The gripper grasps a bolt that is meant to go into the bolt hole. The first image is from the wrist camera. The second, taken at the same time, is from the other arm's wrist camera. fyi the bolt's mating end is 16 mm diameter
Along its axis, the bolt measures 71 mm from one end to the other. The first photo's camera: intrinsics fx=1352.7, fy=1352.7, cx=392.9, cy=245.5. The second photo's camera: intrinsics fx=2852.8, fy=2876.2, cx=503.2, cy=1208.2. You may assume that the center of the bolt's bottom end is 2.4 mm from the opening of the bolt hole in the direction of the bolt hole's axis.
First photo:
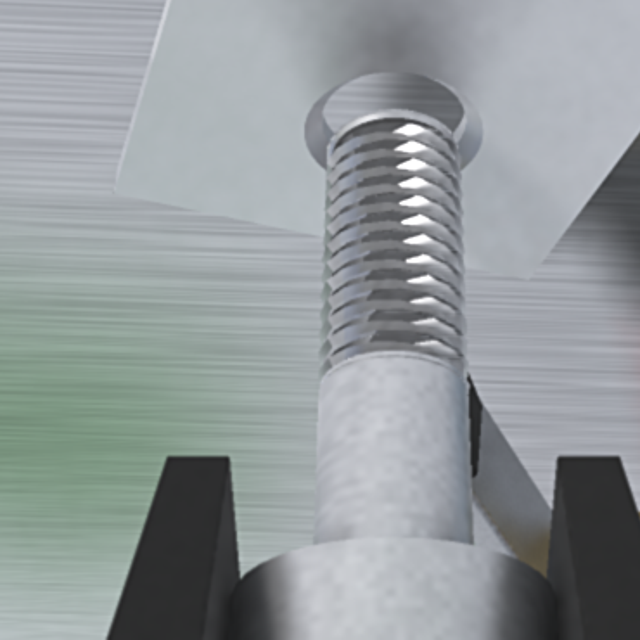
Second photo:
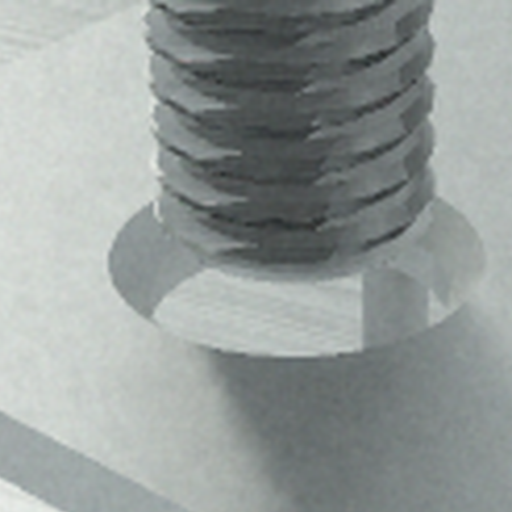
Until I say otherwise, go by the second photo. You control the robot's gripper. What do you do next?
It's lined up and straight, so slide it straight in.
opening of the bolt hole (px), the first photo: (393, 134)
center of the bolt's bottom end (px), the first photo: (393, 150)
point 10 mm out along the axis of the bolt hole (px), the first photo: (393, 200)
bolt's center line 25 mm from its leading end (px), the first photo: (393, 327)
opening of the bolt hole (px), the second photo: (297, 256)
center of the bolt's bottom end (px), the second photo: (295, 216)
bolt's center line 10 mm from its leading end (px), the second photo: (288, 41)
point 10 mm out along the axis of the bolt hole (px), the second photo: (290, 85)
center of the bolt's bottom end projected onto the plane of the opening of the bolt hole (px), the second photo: (297, 256)
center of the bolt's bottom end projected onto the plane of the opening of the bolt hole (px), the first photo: (393, 134)
